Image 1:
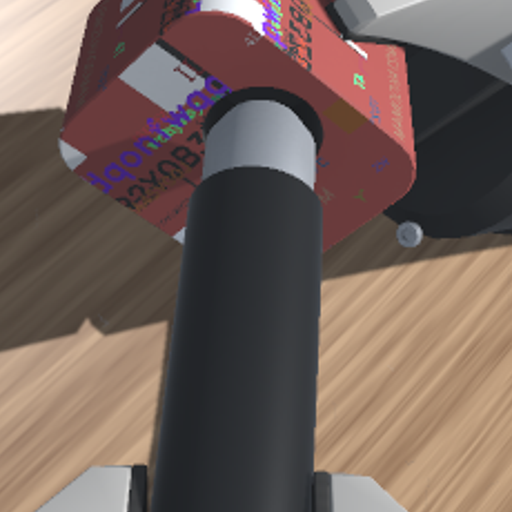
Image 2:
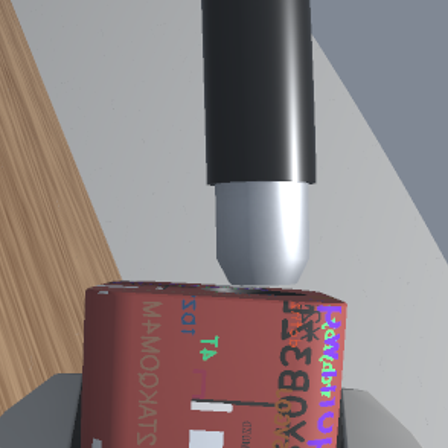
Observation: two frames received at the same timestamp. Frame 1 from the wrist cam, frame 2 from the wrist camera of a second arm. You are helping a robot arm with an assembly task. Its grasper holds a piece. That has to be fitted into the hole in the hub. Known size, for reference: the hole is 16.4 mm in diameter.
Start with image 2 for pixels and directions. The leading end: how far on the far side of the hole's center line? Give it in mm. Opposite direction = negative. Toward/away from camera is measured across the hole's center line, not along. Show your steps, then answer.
Image 2: leading end at [263, 283], hole at [254, 291]
Image 1: leading end at [262, 128], hole at [262, 134]
Let g be the gap along the axis, d the offset away from image 2's camera, and s the offset to the right in image 2
s ≈ 1.4 mm
In image 2 it looks 1.4 mm out along the axis: 1.0 g + 0.04 d = 1.4
In image 1 it looks -0.1 mm across the axis (right is positive): -0.72 d + 0.7 s = -0.1
Solving: g = 1.3 mm, d = 1.5 mm
Answer: 1.5
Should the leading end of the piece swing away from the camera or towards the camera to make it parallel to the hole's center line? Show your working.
If it were straight, the piece would be seen about 88° from end-on
It's seen about 86° from end-on
Its rear end leans 88 - 86 = 2° towards the camera, so its leading end points away from the camera
Answer: Towards
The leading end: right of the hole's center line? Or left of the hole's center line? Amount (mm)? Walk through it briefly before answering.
Leading end at [263, 283], hole at [254, 291]
Gap along the axis ≈ 1.3 mm
Pushed straight in, it lands at [263, 291]
Its miss has a component of 8.9 px right
Scale that way ≈ 6.46 px/mm
Offset = 8.9 / 6.46 = 1.4 mm
Answer: Right, 1.4 mm
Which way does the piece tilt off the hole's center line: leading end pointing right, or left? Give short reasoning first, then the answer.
Leading end at [263, 283]
30 mm back along its center line: [259, 91]
If it were straight, that would be at [272, 92]
The difference has a component of 13.7 px left
At about 6.46 px/mm, that's 13.7 / 6.46 = 2.1 mm
Its rear end leans asin(2.1 / 30) = 4° that way, so its leading end points right
Answer: Right
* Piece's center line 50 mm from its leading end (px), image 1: [236, 449]
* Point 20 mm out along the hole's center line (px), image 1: [258, 236]
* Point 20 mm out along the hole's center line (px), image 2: [260, 162]
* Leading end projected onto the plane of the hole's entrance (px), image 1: [262, 122]
